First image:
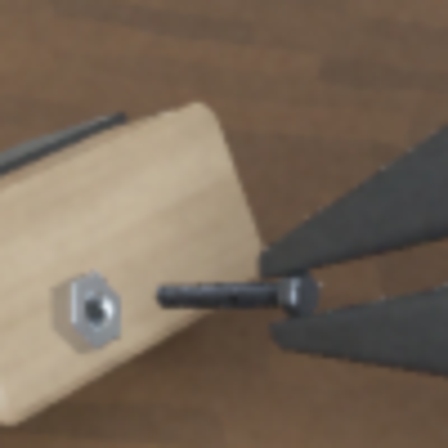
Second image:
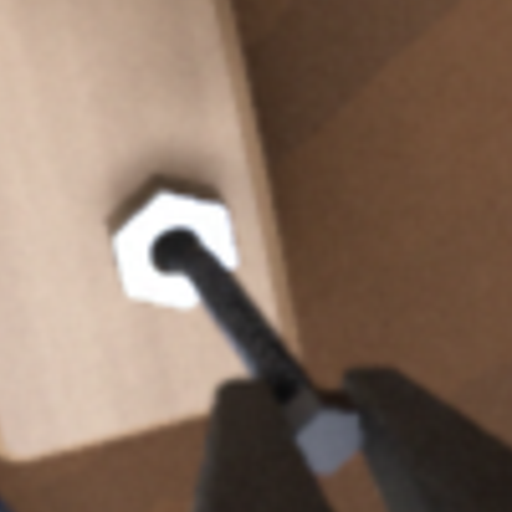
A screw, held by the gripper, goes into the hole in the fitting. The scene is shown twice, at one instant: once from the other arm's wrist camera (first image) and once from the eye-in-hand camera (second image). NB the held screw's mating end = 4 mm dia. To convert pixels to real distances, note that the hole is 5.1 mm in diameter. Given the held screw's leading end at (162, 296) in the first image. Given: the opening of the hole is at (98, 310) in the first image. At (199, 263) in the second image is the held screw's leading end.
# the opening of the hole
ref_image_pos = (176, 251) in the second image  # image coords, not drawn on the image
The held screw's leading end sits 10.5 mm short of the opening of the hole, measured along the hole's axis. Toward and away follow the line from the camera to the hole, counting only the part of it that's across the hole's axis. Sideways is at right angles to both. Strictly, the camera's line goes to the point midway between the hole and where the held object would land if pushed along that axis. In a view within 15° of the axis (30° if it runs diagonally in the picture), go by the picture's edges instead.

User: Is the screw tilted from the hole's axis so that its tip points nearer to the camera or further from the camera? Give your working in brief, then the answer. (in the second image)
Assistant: Tip at (199, 263)
20 mm back along its center line: (282, 379)
If it were straight, that would be at (246, 375)
The difference has a component of 20.0 px further from the camera
At about 10.2 px/mm, that's 20.0 / 10.2 = 2.0 mm
Its back end leans asin(2.0 / 20) = 6° that way, so its tip points nearer to the camera
So: nearer

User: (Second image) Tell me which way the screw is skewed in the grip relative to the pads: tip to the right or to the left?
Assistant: left

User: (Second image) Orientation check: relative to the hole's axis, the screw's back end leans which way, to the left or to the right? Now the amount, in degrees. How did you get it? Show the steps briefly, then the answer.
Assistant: Tip at (199, 263)
20 mm back along its center line: (282, 379)
If it were straight, that would be at (246, 375)
The difference has a component of 31.7 px to the right
At about 12.42 px/mm, that's 31.7 / 12.42 = 2.6 mm
Its back end leans asin(2.6 / 20) = 7° that way, so its tip points to the left
So: right, 7°

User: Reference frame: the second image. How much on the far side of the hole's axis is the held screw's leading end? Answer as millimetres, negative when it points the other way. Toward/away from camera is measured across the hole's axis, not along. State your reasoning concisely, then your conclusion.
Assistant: The second image: tip at (199, 263), hole at (176, 251)
The first image: tip at (162, 296), hole at (98, 310)
Let g be the gap along the axis, d the offset away from the second image's camera, and s the offset to the right in the second image
s ≈ 1.6 mm
In the second image it looks 1.8 mm out along the axis: 0.48 g + 0.88 d - 0.01 s = 1.8
In the first image it looks 10.4 mm out along the axis: 0.74 g - 0.64 d + 0.23 s = 10.4
Solving: g = 10.4 mm, d = -3.6 mm
So: -3.6
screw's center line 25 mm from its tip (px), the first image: (285, 294)
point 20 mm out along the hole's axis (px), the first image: (191, 288)
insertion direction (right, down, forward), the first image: [-0.74, 0.16, 0.65]
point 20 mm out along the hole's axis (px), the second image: (218, 354)
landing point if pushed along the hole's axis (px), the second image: (178, 214)
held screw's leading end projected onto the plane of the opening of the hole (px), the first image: (114, 307)
